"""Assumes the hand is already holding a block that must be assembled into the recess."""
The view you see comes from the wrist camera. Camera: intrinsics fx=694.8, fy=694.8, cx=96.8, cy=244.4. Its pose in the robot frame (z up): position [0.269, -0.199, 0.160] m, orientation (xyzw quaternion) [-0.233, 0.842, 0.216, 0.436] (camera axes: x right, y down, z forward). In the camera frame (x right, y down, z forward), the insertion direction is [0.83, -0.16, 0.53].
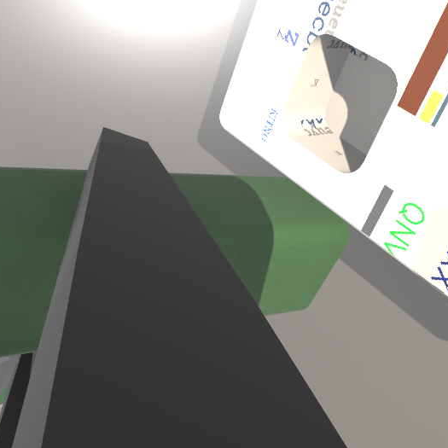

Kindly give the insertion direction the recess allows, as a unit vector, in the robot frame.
[0.00, 0.00, -1.00]
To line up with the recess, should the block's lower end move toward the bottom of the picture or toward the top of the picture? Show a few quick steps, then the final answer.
Tip at [290, 243], recess at [334, 103]
Gap along the axis ≈ 15.1 mm
Pushed straight in, it lands at [348, 229]
Its miss has a component of 126.4 px toward the bottom of the picture
Scale that way ≈ 5.61 px/mm
Offset = 126.4 / 5.61 = 22.5 mm
Final answer: up
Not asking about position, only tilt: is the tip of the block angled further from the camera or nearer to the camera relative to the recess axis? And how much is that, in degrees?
6° further
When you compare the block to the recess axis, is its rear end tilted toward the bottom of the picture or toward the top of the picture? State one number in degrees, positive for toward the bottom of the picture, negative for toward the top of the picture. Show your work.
Tip at [290, 243]
50 mm back along its center line: [42, 257]
If it were straight, that would be at [27, 303]
The difference has a component of 46.3 px toward the top of the picture
At about 7.81 px/mm, that's 46.3 / 7.81 = 5.9 mm
Its rear end leans asin(5.9 / 50) = 7° that way, so its tip points toward the bottom of the picture
Final answer: -7
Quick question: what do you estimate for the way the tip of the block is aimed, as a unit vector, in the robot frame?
[0.01, 0.16, -0.99]
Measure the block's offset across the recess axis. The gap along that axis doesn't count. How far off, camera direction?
0.8 mm too far from the camera.
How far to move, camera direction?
0.8 mm toward the camera.
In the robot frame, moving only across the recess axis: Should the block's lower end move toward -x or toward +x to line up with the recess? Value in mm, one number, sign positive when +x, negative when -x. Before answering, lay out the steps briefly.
Move toward the bottom of the picture ≈ -22.5 mm, along [-0.62, 0.79, 0.00]
Move further from the camera ≈ -0.8 mm, along [0.79, 0.62, 0.00]
x: -22.5 × -0.62 + -0.8 × 0.79 = 13.3 mm
Final answer: +13.3
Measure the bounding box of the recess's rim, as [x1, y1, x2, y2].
[276, 26, 406, 182]
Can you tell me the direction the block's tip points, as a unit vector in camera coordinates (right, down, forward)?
[0.79, -0.04, 0.61]
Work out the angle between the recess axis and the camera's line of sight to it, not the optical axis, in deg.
38
